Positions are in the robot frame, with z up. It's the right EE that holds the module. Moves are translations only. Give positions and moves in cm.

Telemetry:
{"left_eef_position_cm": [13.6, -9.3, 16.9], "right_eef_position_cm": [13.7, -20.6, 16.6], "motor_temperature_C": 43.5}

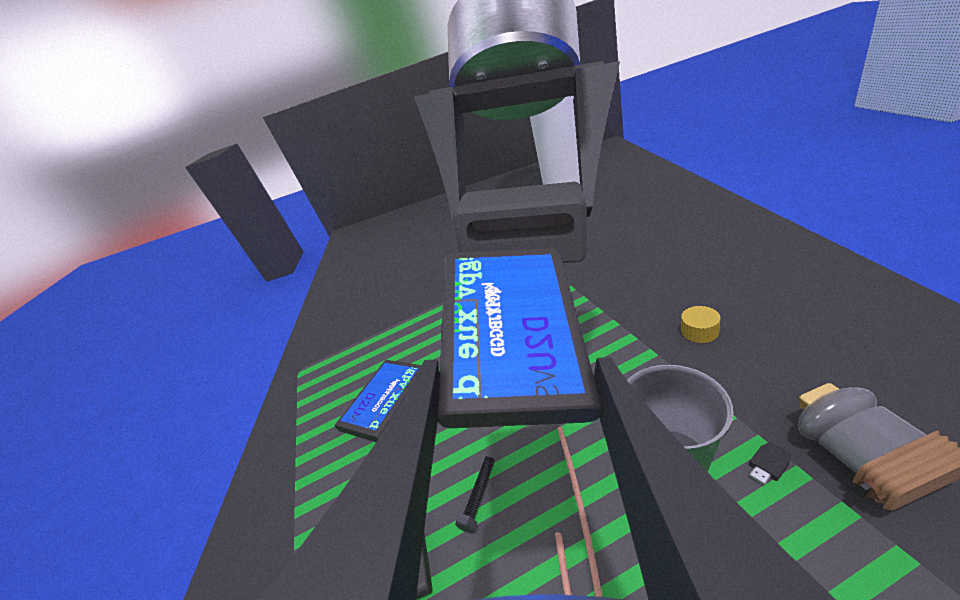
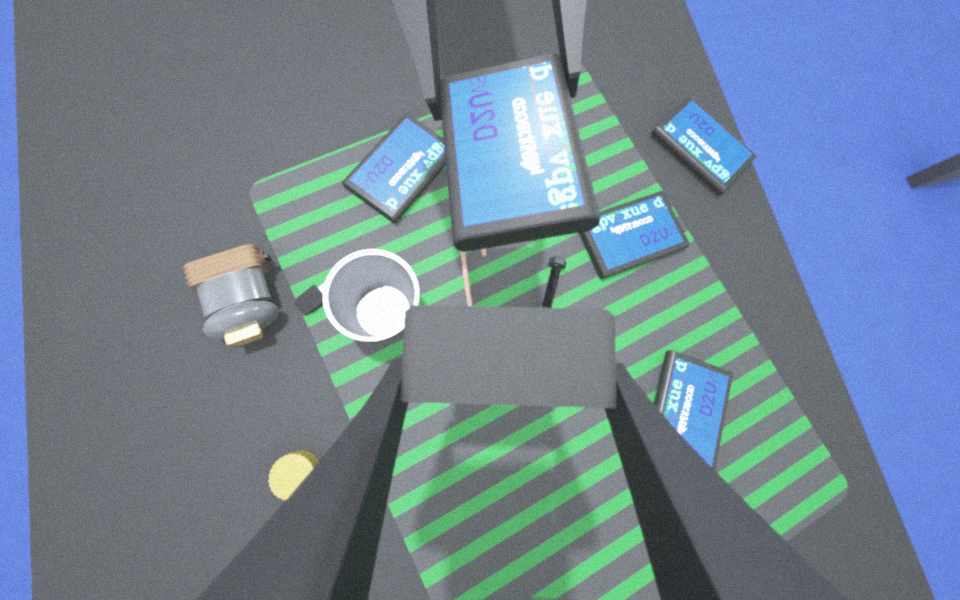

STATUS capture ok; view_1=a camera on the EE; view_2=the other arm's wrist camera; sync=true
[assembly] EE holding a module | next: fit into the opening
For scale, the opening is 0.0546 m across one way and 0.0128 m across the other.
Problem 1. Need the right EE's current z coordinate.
16.6 cm
